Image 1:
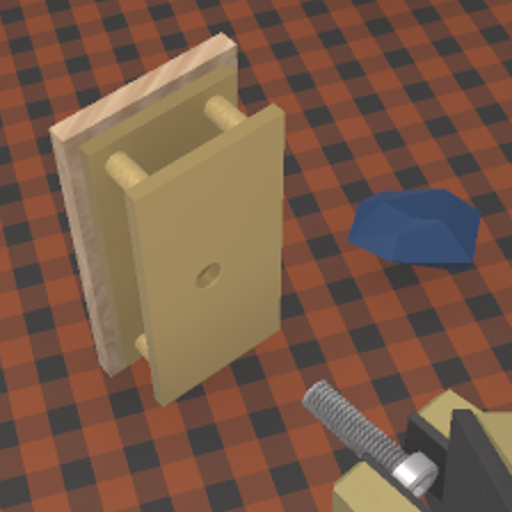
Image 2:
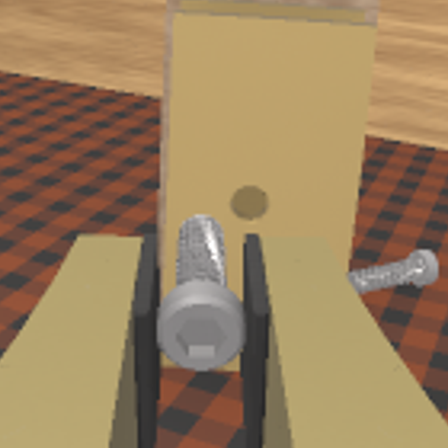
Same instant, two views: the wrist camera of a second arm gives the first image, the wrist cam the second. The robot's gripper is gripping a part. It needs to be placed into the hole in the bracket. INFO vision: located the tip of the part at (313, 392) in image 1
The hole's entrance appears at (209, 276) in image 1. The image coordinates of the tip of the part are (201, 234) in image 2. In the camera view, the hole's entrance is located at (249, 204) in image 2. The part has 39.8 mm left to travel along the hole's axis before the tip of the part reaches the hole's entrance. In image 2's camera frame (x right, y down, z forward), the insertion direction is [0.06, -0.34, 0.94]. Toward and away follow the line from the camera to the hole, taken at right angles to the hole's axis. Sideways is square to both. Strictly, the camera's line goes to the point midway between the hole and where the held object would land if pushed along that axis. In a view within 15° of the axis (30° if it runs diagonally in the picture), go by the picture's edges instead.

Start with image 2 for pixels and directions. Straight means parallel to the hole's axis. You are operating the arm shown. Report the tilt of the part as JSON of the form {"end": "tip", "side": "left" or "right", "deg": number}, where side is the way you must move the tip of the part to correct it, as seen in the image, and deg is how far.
{"end": "tip", "side": "right", "deg": 3.1}
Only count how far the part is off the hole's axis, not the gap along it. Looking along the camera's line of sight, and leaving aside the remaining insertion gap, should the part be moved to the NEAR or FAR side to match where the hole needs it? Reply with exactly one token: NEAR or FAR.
FAR
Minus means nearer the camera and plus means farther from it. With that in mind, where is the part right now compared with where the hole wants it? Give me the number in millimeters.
-12.4 mm
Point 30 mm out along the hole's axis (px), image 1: (305, 372)
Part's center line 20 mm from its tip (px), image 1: (398, 469)
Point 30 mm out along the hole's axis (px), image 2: (249, 285)
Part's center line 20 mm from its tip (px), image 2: (201, 313)
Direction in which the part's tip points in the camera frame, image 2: [0.01, -0.35, 0.94]
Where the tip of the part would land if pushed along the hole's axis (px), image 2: (213, 136)
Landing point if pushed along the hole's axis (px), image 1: (177, 256)
